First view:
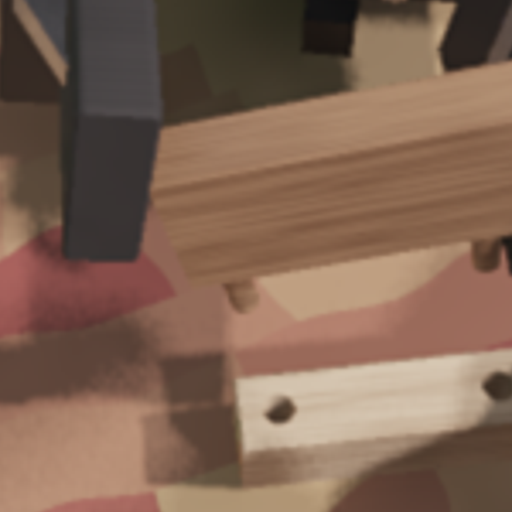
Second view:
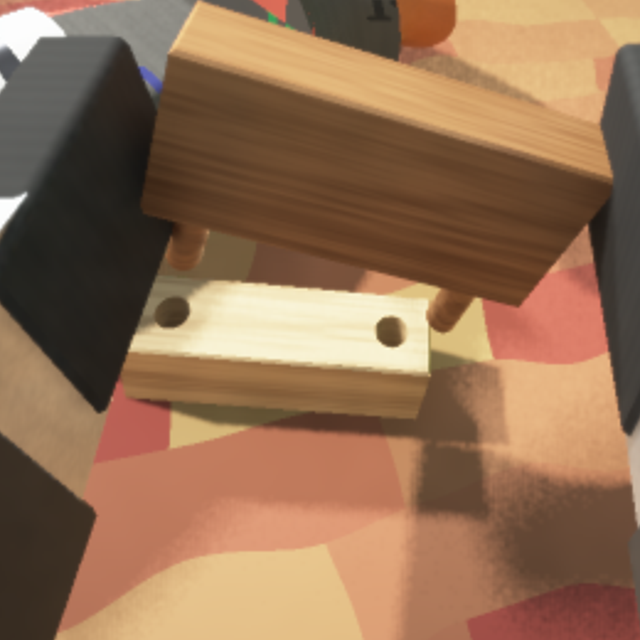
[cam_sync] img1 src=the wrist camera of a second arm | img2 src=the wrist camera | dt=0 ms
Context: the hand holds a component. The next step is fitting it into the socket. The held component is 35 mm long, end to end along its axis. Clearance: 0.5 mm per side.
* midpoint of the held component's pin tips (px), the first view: [364, 283]
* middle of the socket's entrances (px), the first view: [389, 397]
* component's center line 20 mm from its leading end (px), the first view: [347, 200]
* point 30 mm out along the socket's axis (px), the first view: [412, 290]
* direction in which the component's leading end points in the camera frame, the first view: [0.21, 0.40, 0.89]
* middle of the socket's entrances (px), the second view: [283, 322]
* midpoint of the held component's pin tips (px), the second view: [315, 290]
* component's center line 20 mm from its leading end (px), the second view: [362, 190]
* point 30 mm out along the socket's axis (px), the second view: [293, 193]
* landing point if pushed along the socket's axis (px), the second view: [305, 373]
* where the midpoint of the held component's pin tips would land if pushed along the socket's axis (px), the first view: [353, 357]
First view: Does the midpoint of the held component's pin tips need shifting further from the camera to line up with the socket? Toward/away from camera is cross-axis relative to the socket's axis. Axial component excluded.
no
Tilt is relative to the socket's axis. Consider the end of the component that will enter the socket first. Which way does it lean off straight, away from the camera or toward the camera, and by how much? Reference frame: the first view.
Away from the camera, 3°
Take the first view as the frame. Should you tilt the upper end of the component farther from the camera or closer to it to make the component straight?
farther
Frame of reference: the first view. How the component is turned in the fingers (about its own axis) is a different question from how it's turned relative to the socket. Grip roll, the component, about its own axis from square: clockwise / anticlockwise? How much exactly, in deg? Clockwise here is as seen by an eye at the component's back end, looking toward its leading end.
1 deg anticlockwise
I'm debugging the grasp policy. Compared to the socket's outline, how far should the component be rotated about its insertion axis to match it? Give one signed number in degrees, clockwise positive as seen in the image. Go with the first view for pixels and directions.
-2°
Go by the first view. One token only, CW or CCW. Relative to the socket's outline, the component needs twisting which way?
CCW
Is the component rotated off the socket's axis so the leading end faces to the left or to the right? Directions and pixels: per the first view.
right
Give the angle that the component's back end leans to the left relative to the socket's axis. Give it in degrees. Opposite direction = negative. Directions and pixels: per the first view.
+10
